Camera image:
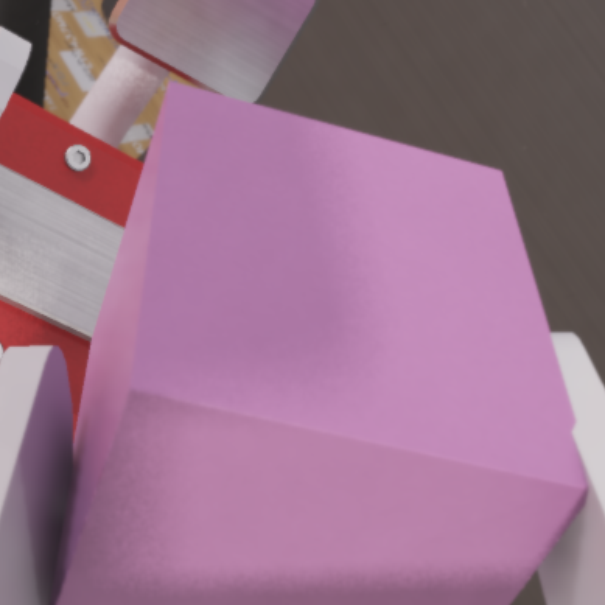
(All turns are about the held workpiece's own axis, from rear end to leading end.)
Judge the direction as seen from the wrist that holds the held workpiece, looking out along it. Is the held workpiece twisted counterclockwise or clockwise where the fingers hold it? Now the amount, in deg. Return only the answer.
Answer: clockwise, 19 degrees
